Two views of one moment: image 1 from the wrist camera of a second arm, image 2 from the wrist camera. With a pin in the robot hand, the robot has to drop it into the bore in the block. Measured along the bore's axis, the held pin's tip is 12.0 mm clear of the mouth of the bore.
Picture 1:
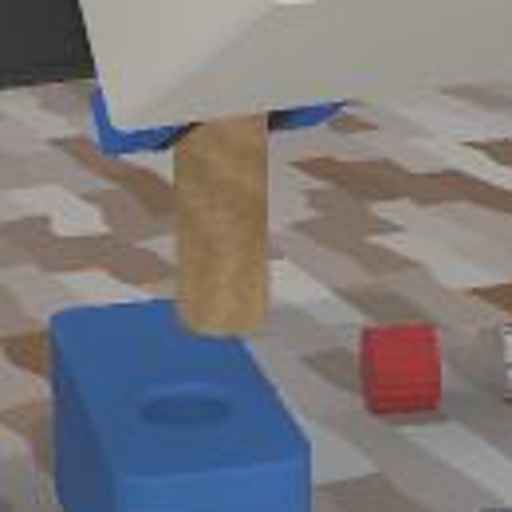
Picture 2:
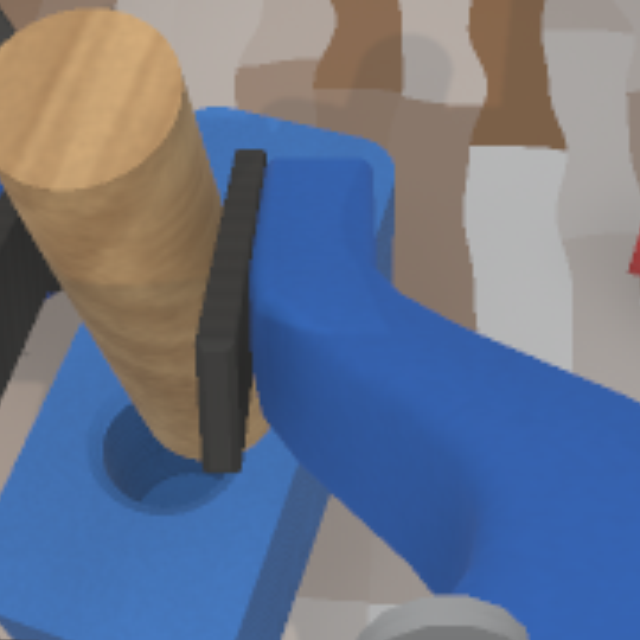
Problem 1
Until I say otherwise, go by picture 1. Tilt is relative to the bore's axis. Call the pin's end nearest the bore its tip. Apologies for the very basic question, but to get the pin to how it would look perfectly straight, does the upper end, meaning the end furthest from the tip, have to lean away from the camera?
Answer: Yes
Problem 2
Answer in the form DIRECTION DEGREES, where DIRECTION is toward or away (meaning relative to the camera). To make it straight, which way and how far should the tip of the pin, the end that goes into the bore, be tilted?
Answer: toward 7
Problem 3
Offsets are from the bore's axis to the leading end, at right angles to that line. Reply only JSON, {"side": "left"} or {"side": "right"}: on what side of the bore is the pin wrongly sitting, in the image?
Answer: {"side": "right"}
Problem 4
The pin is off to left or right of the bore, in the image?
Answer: Right
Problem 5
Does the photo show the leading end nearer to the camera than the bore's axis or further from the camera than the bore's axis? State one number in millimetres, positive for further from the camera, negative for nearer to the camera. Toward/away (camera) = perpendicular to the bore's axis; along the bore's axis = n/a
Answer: +2.2
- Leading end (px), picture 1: (222, 314)
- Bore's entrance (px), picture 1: (185, 403)
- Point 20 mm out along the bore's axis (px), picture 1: (183, 264)
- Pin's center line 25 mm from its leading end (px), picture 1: (220, 144)
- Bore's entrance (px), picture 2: (165, 443)
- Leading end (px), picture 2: (210, 394)
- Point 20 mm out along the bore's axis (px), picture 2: (135, 345)
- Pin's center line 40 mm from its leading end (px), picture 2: (110, 175)
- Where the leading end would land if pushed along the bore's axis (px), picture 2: (222, 449)
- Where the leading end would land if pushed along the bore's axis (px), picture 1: (223, 396)
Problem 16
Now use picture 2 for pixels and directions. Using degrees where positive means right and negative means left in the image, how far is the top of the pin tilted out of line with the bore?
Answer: -5°
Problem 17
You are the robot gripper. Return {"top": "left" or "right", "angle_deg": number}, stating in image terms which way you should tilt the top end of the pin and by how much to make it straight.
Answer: {"top": "right", "angle_deg": 5}
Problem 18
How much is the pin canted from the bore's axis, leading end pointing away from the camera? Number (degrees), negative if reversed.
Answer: +5
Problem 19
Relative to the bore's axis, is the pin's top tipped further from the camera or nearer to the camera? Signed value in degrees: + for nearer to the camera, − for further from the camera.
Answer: +5
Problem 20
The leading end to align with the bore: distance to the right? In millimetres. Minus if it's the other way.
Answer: -5.3
